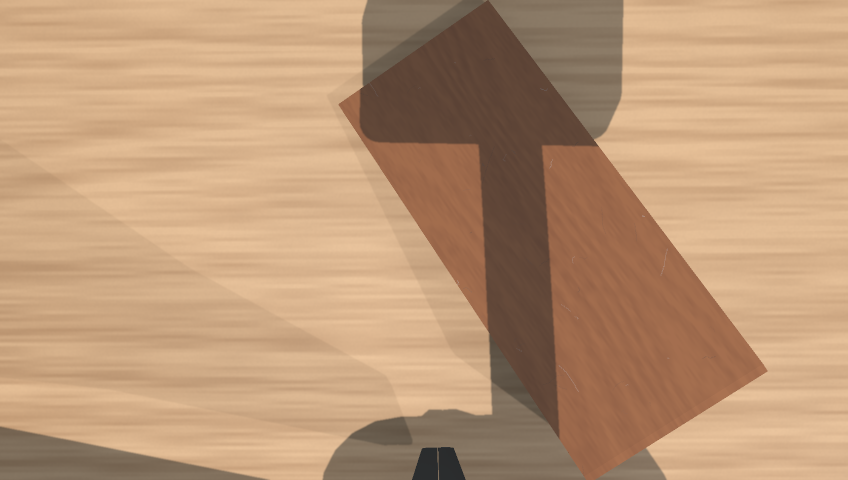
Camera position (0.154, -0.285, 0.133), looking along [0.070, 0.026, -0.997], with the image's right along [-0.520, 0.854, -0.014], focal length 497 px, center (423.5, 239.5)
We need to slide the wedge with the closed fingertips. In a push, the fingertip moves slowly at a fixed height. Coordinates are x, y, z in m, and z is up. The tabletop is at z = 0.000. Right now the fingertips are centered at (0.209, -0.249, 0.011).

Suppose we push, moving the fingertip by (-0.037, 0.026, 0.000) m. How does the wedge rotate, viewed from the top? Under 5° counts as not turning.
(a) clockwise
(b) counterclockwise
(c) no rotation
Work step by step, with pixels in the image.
The push goes from (438, 465) to (603, 396).
In the image, it goes mostly right.
The center of mass is at (561, 272).
The push's line passes below the center of mass.
Pushing right, below the center of mass, turns it counterclockwise.
Answer: b
